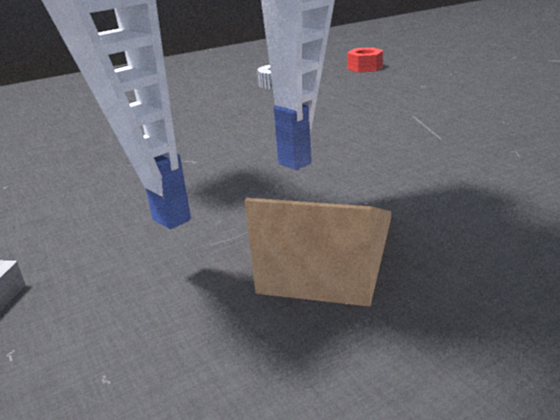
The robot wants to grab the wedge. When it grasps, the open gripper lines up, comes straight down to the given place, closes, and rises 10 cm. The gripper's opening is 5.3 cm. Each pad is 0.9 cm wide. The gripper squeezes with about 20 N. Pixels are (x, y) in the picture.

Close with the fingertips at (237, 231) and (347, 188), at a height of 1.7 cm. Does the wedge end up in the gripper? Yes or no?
No
